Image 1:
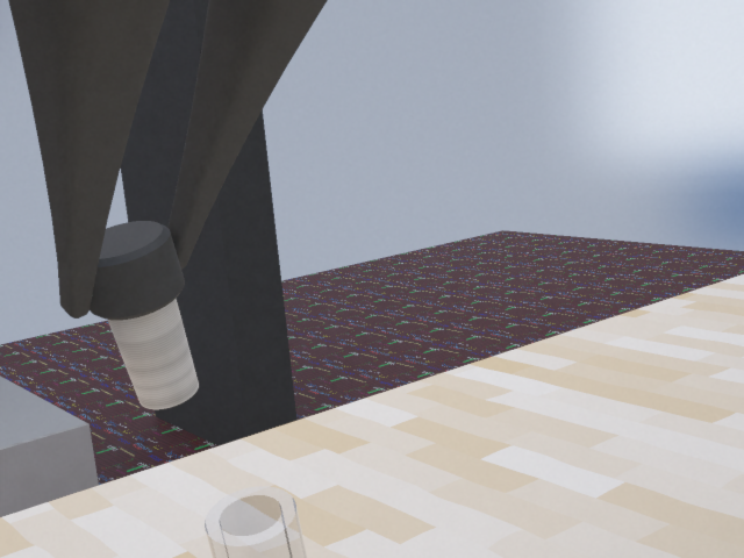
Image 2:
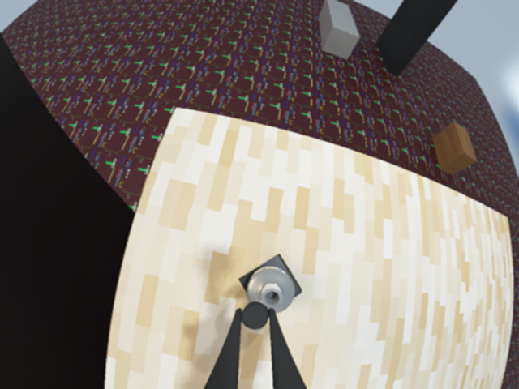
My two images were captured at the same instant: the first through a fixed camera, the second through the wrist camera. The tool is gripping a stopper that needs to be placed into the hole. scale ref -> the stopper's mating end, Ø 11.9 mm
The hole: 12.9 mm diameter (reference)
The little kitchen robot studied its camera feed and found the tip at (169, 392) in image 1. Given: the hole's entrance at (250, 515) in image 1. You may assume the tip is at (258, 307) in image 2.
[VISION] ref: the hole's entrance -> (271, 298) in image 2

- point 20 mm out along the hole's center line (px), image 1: (231, 432)
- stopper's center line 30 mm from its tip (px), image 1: (120, 242)
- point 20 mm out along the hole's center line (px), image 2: (272, 302)
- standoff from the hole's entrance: 35.7 mm
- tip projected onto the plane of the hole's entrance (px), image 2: (259, 298)
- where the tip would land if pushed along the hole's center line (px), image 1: (209, 547)
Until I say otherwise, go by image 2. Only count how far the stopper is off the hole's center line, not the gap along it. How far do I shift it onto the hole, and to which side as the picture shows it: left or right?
11.3 mm to the right
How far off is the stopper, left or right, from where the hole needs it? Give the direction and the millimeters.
11.3 mm left
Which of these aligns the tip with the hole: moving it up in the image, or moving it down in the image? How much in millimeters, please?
up, 0.3 mm
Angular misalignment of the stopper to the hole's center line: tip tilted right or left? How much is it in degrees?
right, 3°
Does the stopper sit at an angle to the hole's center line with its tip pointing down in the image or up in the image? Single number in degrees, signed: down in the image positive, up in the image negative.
+1
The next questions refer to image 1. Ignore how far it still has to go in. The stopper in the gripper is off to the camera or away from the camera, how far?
To the camera, 6.5 mm.
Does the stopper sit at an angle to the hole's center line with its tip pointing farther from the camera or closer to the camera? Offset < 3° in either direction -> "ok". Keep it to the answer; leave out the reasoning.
ok
